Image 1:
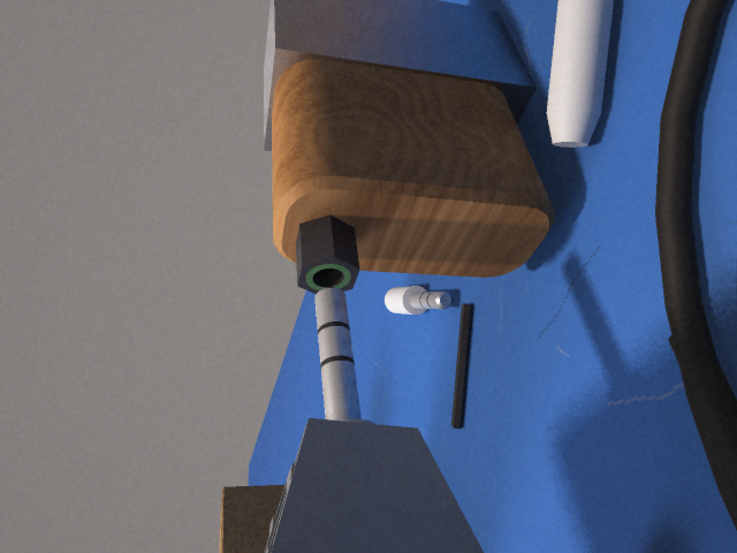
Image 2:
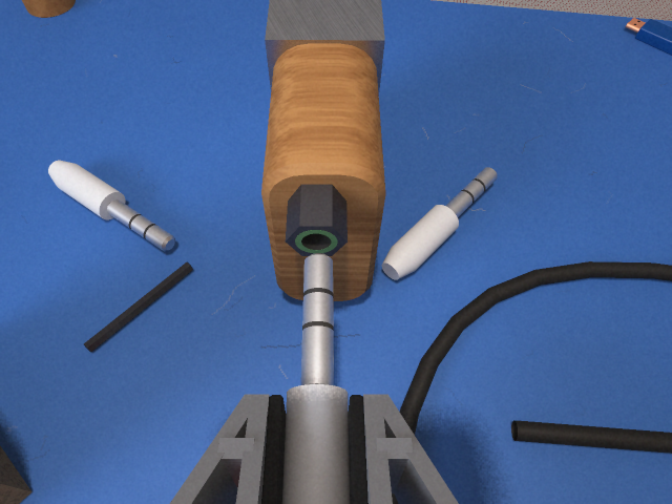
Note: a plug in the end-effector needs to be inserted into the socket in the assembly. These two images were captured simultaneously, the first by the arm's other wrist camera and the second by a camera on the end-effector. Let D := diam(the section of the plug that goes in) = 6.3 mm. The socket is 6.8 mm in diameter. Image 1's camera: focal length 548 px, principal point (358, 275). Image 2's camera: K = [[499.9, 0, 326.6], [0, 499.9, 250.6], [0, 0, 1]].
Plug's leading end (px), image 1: (329, 293)
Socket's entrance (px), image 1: (328, 277)
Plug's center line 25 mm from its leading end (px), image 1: (342, 405)
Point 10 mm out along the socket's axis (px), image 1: (331, 317)
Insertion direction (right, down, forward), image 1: [-0.10, -0.79, 0.60]
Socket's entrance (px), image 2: (316, 241)
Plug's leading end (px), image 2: (318, 258)
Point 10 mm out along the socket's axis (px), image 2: (315, 280)
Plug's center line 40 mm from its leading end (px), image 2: (316, 448)
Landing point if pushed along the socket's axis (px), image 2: (318, 241)
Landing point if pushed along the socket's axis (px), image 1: (328, 276)
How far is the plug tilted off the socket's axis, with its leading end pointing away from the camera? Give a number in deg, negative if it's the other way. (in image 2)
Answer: -1
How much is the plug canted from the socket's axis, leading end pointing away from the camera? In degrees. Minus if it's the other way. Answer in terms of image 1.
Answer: 0
